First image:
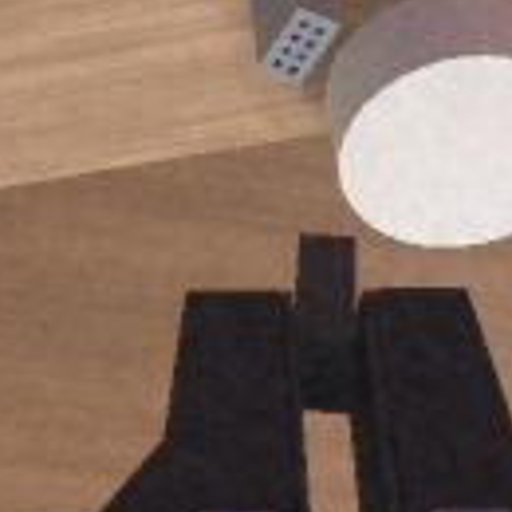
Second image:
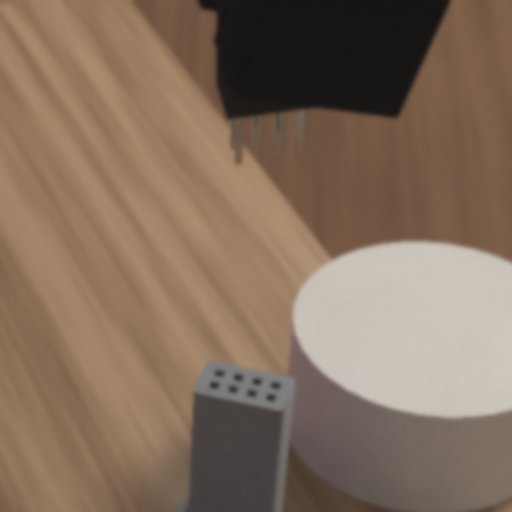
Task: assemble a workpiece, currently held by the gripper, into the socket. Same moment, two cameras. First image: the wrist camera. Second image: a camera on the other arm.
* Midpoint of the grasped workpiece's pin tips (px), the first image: (324, 227)
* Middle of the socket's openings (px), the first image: (298, 47)
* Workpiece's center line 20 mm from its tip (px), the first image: (323, 359)
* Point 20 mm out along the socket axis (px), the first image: (314, 140)
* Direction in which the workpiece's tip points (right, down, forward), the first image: [0.10, -0.49, 0.87]
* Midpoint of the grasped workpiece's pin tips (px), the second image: (268, 150)
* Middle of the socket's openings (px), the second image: (244, 385)
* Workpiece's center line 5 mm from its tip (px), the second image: (270, 115)
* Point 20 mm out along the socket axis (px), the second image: (254, 256)
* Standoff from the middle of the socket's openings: 34.6 mm
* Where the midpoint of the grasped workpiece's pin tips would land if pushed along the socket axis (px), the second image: (250, 386)
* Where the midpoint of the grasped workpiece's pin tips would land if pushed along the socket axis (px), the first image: (295, 51)
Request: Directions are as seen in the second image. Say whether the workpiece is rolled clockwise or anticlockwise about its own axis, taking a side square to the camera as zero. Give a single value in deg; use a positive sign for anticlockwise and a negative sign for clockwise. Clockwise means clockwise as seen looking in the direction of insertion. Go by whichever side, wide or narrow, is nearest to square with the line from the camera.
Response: +14
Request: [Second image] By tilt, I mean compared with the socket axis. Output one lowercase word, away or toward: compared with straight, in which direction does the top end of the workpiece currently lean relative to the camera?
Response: toward
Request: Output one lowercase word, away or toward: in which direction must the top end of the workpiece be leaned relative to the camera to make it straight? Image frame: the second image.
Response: away
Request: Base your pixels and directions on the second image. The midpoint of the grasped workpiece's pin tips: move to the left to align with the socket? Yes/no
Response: Yes
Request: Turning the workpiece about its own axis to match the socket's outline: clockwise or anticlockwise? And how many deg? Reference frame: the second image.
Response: Clockwise, 27°
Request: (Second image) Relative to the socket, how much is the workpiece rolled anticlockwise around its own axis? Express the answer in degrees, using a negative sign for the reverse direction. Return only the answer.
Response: +27
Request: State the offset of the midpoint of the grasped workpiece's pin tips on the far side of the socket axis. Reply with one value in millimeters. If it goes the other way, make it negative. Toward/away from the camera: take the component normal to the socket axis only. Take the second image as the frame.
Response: -0.2
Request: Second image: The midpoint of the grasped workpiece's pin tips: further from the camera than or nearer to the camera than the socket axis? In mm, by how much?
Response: Nearer, 0.2 mm
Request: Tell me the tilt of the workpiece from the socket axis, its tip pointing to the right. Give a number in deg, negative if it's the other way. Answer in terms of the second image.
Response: +2
